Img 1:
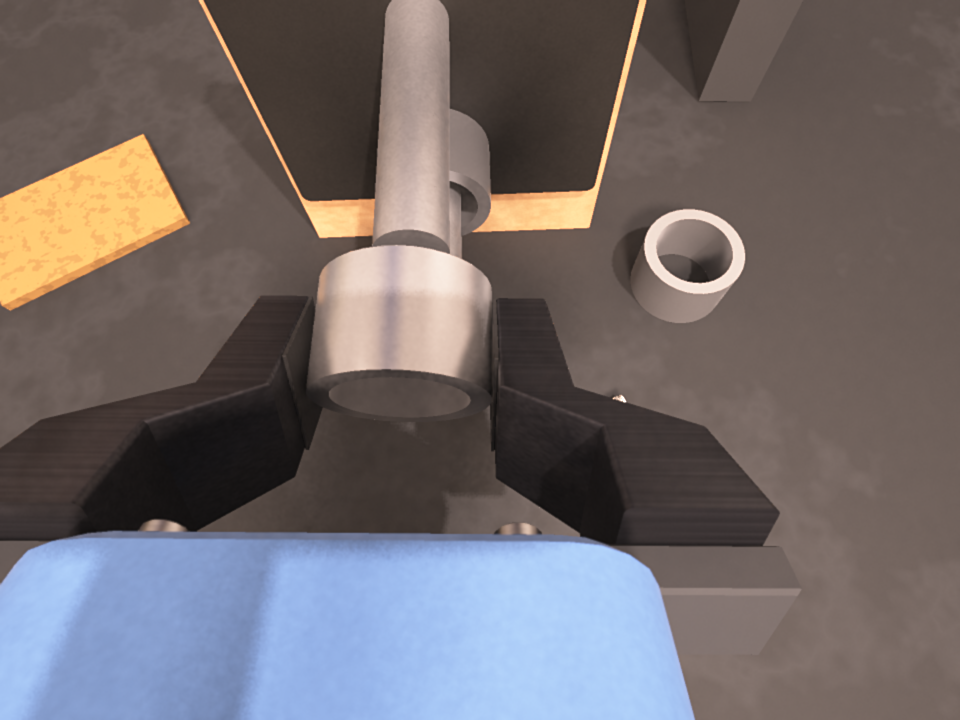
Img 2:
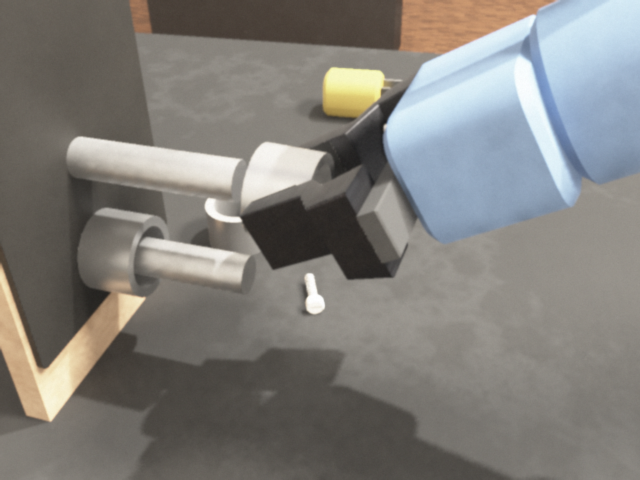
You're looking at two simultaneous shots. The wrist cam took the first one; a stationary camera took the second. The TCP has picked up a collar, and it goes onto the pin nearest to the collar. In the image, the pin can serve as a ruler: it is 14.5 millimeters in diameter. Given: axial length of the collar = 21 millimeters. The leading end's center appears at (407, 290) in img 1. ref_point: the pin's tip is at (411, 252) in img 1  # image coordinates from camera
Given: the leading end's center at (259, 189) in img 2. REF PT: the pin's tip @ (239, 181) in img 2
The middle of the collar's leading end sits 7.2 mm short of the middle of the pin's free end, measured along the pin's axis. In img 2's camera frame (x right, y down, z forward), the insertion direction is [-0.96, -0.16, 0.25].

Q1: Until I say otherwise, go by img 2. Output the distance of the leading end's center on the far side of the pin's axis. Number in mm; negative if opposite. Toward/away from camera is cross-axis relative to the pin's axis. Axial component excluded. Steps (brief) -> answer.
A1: Img 2: leading end at (259, 189), pin at (239, 181)
Img 1: leading end at (407, 290), pin at (411, 252)
Let g be the gap along the axis, d the offset away from img 2's camera, and s the offset downward in img 2
s ≈ 1.6 mm
In img 2 it looks 6.8 mm out along the axis: 0.93 g + 0.36 d = 6.8
In img 1 it looks -0.6 mm across the axis (right is positive): 0.91 d - 0.42 s = -0.6
Solving: g = 7.3 mm, d = 0.1 mm
Answer: 0.1
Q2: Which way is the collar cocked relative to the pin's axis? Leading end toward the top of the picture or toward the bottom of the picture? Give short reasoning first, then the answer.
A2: Leading end at (259, 189)
10 mm back along its center line: (287, 194)
If it were straight, that would be at (288, 193)
The difference has a component of 1.2 px toward the bottom of the picture
At about 3.07 px/mm, that's 1.2 / 3.07 = 0.4 mm
Its rear end leans asin(0.4 / 10) = 2° that way, so its leading end points toward the top of the picture
Answer: up
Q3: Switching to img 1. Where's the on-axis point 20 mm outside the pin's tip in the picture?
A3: (408, 350)
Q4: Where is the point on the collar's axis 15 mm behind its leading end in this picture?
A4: (402, 366)
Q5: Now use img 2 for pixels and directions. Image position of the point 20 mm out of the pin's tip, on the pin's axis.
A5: (296, 190)
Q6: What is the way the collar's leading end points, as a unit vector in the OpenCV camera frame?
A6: [-0.95, -0.20, 0.26]
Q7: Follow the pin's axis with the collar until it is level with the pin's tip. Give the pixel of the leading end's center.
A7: (239, 186)
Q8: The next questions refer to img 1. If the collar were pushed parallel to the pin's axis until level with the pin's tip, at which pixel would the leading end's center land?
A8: (408, 256)
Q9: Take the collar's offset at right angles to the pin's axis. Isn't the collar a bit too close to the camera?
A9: No
